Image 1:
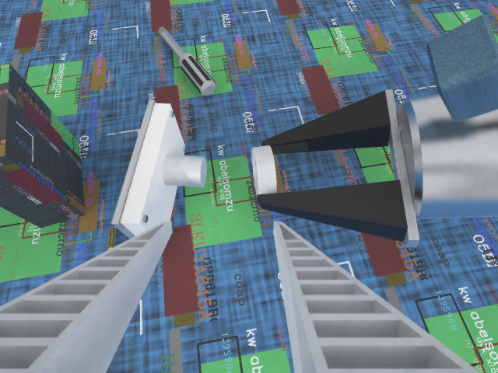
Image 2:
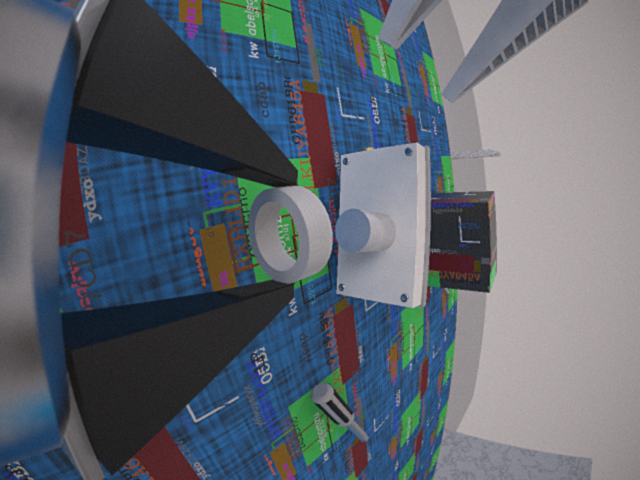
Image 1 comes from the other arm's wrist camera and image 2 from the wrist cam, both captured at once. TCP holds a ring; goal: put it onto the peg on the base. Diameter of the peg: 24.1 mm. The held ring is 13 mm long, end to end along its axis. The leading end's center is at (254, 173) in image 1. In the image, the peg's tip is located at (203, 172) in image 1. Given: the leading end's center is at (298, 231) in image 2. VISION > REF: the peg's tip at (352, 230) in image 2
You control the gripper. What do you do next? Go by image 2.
Tilt the ring's rear end 12° toward the top of the picture, pivoting on its leading end. Move the ring 1.8 mm toward the top of the picture. Then slide it straight on.
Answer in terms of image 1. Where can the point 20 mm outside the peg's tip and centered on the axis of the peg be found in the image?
(229, 173)
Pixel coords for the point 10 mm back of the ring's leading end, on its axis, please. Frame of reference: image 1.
(267, 171)
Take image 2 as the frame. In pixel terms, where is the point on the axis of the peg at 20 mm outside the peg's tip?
(327, 228)
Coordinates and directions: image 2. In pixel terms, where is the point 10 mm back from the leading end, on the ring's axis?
(281, 235)
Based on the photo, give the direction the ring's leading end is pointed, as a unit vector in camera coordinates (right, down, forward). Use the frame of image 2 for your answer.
[0.68, -0.20, 0.71]
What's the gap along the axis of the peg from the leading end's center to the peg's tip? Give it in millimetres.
39.9 mm
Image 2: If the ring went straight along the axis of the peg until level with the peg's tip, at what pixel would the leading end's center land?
(352, 233)
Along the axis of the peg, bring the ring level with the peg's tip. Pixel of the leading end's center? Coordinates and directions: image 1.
(203, 169)
